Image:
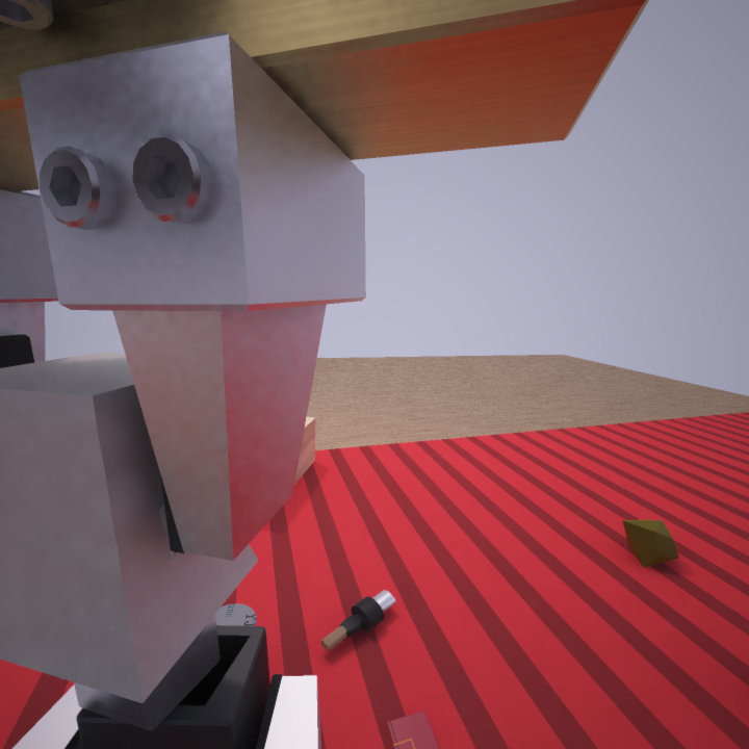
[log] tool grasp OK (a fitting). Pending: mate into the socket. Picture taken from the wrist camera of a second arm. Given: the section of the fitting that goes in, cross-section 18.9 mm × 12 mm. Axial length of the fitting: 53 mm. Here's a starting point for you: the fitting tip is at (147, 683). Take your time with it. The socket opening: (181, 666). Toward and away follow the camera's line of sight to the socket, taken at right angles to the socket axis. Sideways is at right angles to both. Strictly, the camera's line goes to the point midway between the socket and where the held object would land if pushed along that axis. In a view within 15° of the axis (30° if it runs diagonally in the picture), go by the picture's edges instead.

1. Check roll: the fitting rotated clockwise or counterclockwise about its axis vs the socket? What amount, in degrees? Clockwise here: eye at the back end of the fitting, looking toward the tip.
Clockwise, 13 degrees

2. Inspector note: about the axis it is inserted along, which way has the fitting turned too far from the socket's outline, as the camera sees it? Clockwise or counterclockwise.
clockwise

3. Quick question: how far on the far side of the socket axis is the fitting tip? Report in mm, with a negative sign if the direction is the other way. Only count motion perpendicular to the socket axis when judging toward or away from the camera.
-0.2

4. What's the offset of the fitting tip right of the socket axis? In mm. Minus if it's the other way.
-5.1

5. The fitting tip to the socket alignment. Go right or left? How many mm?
Right, 5.1 mm

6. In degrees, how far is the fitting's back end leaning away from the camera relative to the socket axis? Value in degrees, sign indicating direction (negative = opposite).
0

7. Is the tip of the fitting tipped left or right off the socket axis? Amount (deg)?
0 degrees

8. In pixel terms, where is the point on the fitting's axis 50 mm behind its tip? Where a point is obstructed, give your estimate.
(99, 387)

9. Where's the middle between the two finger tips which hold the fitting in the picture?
(101, 501)

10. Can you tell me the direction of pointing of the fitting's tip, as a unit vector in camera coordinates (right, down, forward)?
[0.01, 0.98, 0.21]

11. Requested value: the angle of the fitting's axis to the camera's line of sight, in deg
45 degrees

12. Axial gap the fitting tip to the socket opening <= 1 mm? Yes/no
Yes

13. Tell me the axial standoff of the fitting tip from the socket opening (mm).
0.2 mm

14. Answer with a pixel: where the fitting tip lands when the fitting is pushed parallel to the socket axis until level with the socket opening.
(147, 683)
